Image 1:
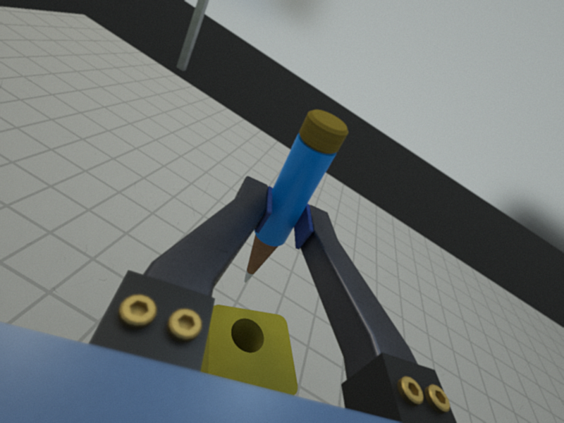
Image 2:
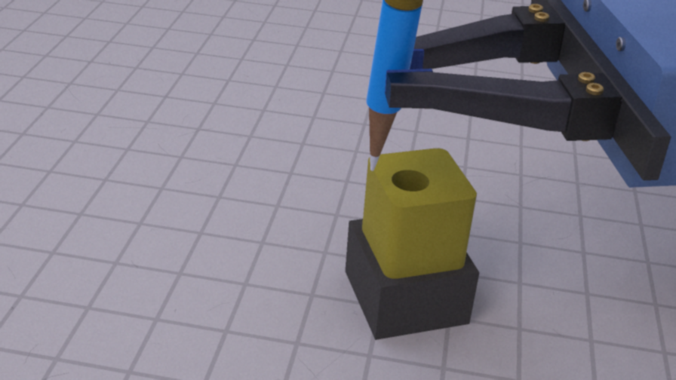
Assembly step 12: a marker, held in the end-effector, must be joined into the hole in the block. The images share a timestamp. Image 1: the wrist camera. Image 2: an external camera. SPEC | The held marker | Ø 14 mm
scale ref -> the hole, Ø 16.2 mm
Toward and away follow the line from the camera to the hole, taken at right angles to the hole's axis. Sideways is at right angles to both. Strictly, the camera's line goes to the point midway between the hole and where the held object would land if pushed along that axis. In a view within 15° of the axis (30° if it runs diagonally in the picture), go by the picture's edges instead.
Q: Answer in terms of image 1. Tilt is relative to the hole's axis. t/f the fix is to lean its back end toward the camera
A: false
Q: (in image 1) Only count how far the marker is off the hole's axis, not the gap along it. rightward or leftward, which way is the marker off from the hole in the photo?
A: leftward
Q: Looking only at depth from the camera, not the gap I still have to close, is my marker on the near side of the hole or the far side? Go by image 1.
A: It's on the far side.
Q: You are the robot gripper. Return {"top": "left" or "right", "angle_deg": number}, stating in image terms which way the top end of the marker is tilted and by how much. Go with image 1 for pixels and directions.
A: {"top": "left", "angle_deg": 5}
